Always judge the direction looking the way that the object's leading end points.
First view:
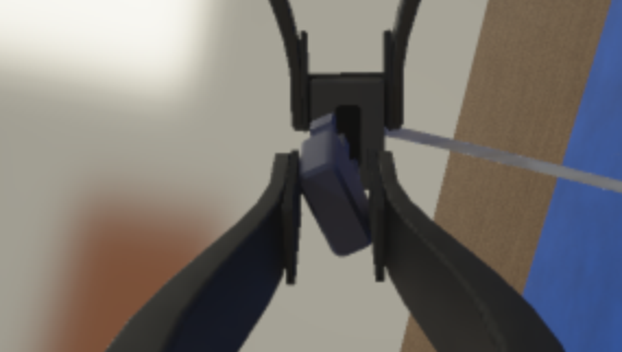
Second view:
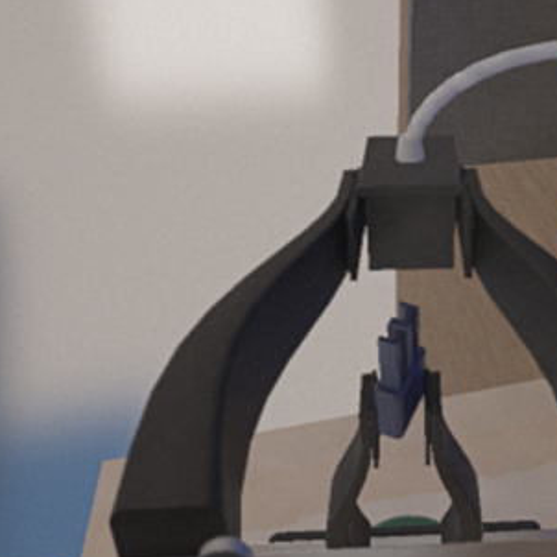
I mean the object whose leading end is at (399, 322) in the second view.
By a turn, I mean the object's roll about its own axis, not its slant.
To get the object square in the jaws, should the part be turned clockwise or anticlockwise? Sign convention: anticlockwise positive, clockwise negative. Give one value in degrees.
-24
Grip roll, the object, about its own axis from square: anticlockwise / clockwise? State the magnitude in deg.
24° anticlockwise
